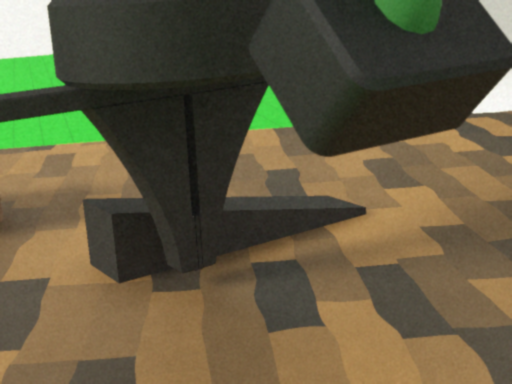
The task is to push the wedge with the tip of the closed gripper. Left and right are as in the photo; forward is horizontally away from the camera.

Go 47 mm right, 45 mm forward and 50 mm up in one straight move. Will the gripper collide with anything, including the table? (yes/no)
no
